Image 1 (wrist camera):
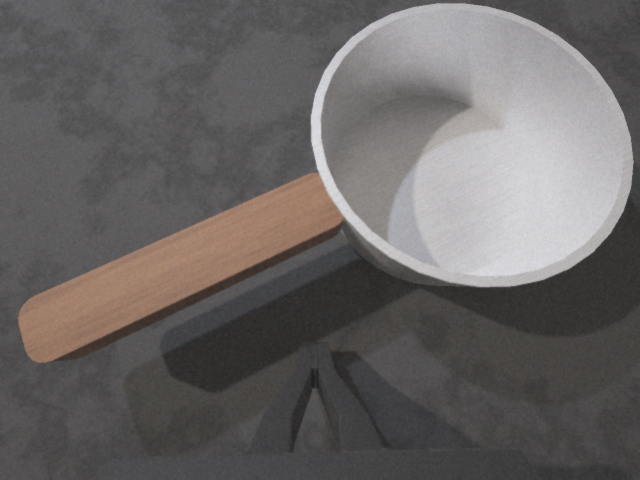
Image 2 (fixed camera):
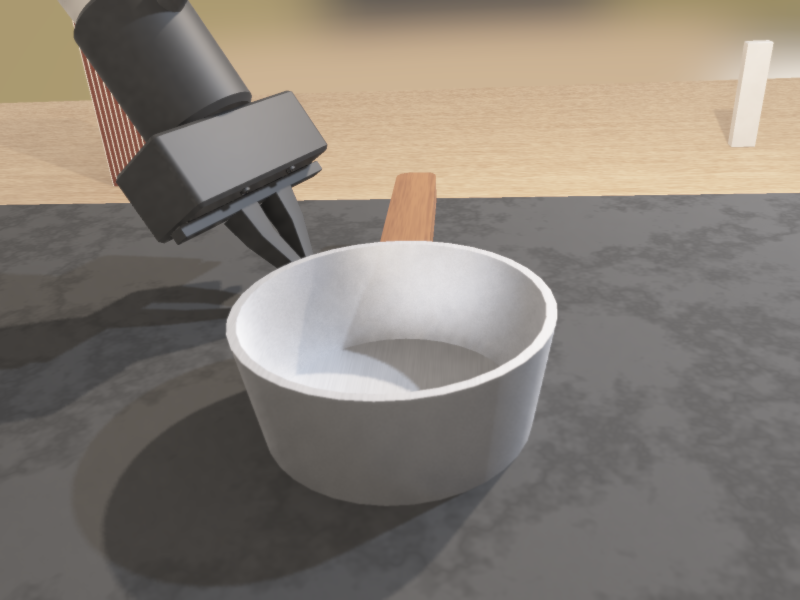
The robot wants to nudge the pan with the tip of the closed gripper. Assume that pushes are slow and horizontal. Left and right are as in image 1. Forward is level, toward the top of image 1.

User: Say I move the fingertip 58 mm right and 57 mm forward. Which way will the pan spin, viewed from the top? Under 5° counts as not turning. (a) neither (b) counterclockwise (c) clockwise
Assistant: b

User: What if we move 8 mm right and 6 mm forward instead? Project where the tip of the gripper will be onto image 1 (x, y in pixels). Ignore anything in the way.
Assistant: (334, 336)

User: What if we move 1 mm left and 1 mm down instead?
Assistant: (312, 352)
